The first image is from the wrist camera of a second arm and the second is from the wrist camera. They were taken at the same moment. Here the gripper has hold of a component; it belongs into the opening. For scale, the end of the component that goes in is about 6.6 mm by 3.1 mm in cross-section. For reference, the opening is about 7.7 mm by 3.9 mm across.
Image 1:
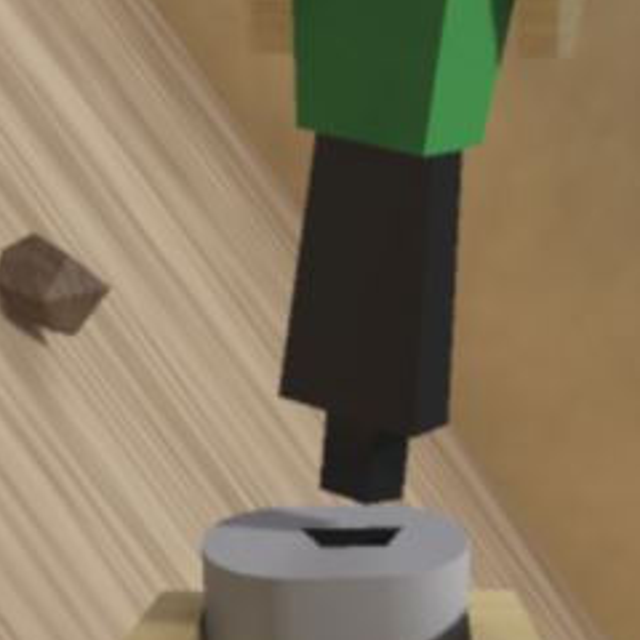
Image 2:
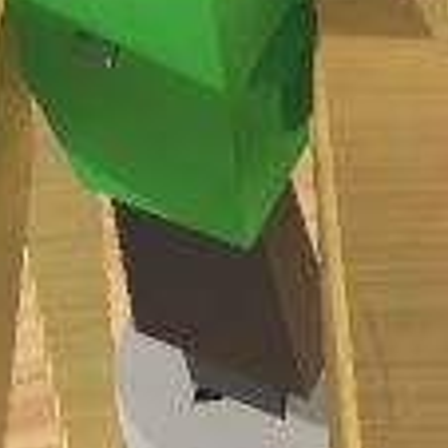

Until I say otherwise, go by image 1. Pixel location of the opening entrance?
(352, 537)
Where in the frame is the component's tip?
(354, 493)
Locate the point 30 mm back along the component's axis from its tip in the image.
(395, 71)
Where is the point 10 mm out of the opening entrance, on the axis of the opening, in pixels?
(351, 406)
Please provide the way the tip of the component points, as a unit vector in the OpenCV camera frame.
[-0.10, 0.90, 0.43]
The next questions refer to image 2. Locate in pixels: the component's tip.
(249, 382)
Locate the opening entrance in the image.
(247, 368)
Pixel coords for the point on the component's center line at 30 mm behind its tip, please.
(184, 122)
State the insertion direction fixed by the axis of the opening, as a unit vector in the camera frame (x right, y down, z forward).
[0.03, 0.56, 0.83]
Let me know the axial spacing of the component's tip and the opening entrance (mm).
2.5 mm
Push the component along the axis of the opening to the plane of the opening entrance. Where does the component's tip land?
(250, 402)
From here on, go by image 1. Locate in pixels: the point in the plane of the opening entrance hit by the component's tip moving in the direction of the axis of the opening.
(354, 525)
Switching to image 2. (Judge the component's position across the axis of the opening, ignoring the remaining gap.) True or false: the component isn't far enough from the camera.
True
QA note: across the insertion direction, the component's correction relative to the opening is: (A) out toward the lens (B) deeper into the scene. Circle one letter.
B
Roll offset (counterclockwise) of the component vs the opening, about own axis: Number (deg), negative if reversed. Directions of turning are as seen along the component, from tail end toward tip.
-37
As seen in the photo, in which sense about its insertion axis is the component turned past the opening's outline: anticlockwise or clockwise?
clockwise
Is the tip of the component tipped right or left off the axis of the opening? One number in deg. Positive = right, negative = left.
6
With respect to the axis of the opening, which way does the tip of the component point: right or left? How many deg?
Right, 6°
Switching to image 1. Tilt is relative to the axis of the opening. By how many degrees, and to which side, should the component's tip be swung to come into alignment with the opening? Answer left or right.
6 degrees, right
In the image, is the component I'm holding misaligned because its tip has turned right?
No
